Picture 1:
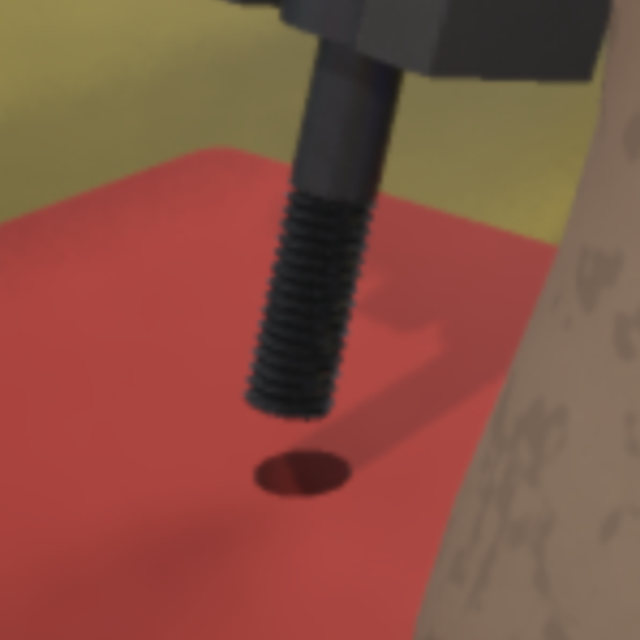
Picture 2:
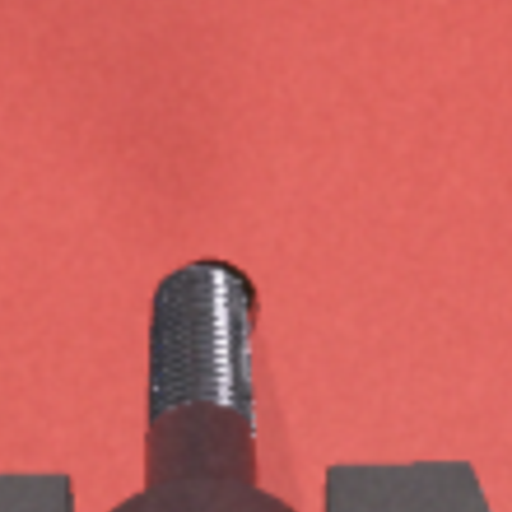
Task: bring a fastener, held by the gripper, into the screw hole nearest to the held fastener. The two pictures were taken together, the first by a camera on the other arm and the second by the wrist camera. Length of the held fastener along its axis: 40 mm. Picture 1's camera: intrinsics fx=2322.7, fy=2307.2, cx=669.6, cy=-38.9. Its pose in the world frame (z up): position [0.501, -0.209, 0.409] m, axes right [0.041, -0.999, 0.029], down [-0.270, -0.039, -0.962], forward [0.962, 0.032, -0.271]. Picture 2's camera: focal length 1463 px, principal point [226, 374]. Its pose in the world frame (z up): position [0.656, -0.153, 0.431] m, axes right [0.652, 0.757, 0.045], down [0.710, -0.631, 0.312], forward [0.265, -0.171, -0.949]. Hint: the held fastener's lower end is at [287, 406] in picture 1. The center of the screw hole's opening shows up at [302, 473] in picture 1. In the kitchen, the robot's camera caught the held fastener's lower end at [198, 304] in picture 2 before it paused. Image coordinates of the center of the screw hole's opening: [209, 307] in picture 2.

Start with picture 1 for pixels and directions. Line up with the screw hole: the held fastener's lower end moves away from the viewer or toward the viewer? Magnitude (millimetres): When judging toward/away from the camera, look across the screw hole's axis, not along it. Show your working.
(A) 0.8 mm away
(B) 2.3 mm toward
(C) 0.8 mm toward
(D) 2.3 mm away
Picture 1: tip at [287, 406], screw hole at [302, 473]
Picture 2: tip at [198, 304], screw hole at [209, 307]
Let g be the gap along the axis, d the offset away from picture 1's camera, and s the offset to the right in picture 1
s ≈ -1.2 mm
In picture 1 it looks 5.8 mm out along the axis: 0.88 g + 0.47 d = 5.8
In picture 2 it looks -0.8 mm across the axis (right is positive): 0.71 d - 0.7 s = -0.8
Solving: g = 7.8 mm, d = -2.3 mm
Final answer: D
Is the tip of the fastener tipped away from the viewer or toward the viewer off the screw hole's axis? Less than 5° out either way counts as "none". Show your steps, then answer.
If it were straight, the fastener would be seen about 63° from end-on
It's seen about 72° from end-on
Its back end leans 72 - 63 = 9° away from the viewer, so its tip points toward the viewer
Final answer: Toward
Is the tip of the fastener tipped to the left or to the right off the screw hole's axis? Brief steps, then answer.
Tip at [287, 406]
30 mm back along its center line: [358, 72]
If it were straight, that would be at [281, 78]
The difference has a component of 77.8 px to the right
At about 12.06 px/mm, that's 77.8 / 12.06 = 6.5 mm
Its back end leans asin(6.5 / 30) = 13° that way, so its tip points to the left
Final answer: Left
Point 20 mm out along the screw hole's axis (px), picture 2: [218, 380]
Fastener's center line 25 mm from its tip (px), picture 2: [201, 493]
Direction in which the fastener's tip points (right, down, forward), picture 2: [-0.02, -0.54, 0.84]
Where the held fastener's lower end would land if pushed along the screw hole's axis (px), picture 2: [196, 280]
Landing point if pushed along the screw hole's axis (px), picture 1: [288, 487]
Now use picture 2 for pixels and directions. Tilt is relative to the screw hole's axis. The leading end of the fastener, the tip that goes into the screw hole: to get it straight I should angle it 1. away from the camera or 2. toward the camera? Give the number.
1
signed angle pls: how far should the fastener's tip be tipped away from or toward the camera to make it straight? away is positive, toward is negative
+15°
